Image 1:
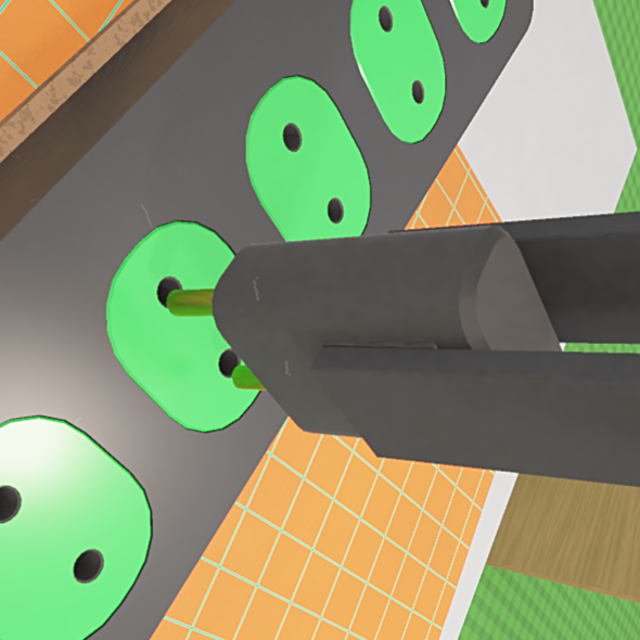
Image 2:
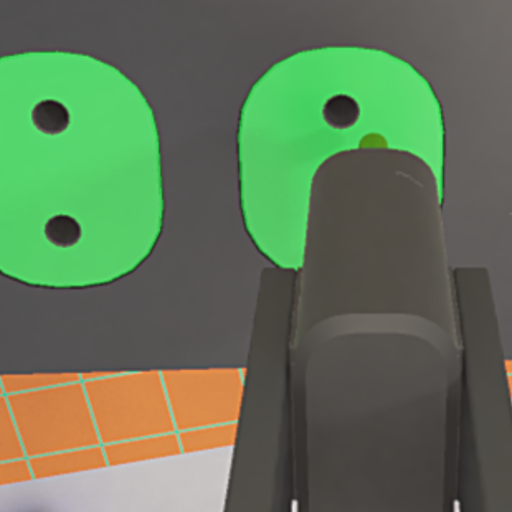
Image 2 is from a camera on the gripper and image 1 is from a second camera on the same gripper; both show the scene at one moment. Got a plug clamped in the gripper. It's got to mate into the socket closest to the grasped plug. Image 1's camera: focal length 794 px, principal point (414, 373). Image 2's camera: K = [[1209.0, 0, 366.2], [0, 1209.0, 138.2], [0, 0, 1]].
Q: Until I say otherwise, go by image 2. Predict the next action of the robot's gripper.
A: Swing the plug's tail end 2.9° right, pivoting on its leading end. Shift the plug 4.2 mm left and 2.7 mm to the near side. Then push it straight in.
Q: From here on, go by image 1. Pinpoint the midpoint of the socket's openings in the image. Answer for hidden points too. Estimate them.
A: (201, 329)
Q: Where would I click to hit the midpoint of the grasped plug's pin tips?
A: (208, 341)
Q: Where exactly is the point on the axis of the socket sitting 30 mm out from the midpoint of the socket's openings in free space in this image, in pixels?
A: (326, 339)
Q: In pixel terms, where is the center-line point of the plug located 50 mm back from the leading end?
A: (461, 346)
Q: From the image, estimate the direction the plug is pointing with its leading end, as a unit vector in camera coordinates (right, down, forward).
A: [-0.84, -0.03, 0.55]
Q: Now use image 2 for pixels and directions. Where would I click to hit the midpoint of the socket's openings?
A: (341, 169)
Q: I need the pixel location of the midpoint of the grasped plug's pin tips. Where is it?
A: (373, 203)
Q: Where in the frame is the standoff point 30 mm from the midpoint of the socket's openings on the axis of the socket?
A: (348, 261)
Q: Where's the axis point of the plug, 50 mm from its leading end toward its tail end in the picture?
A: (375, 403)
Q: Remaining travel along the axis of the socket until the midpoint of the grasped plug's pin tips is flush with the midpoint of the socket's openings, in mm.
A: 7.5 mm
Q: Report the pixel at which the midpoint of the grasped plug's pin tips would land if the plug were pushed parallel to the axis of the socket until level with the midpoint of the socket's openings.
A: (370, 182)
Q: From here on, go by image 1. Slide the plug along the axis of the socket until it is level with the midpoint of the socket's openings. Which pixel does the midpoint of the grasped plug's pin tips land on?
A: (180, 339)
